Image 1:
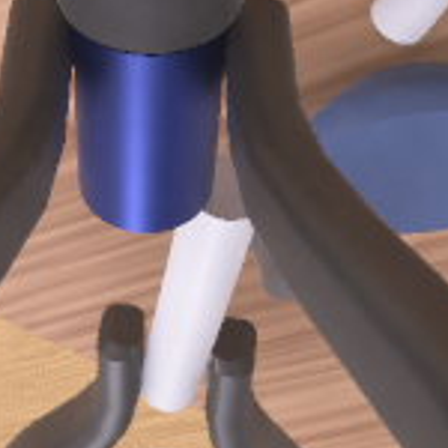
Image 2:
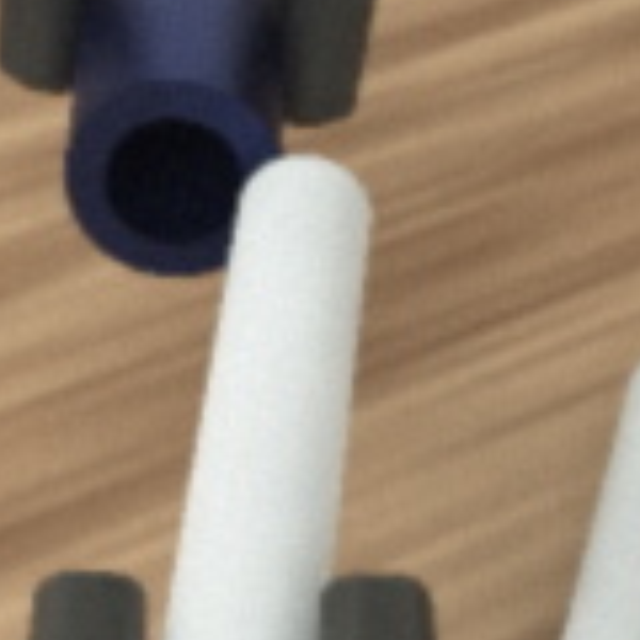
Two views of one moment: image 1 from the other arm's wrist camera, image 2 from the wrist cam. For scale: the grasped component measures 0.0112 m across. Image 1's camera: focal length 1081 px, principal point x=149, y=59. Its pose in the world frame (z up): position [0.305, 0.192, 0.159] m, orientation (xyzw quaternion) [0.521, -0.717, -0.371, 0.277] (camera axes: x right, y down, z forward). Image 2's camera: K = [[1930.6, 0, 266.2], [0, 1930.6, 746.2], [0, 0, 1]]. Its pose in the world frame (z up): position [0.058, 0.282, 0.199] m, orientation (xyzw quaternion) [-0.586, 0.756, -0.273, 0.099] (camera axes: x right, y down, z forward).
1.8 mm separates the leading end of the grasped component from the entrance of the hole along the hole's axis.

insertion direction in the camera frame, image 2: [-0.01, -0.73, 0.69]
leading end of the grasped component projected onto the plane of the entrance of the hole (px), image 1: x=227, y=178
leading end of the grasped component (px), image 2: x=305, y=212
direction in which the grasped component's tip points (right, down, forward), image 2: [0.10, -0.78, 0.62]
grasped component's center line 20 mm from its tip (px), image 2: x=283, y=366
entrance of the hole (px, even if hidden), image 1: x=146, y=178
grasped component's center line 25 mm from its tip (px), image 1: x=201, y=272
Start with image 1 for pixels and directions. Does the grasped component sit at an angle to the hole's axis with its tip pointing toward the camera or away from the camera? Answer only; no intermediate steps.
toward
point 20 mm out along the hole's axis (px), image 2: x=167, y=316
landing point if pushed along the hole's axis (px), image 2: x=305, y=201
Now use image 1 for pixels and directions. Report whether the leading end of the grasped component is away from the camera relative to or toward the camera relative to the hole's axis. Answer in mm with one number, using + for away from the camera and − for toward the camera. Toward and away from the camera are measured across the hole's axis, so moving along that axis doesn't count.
+1
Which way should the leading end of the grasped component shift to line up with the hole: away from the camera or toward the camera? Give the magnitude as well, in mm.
1 mm toward
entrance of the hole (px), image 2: x=174, y=182
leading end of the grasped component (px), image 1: x=226, y=186
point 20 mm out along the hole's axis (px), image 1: x=144, y=262
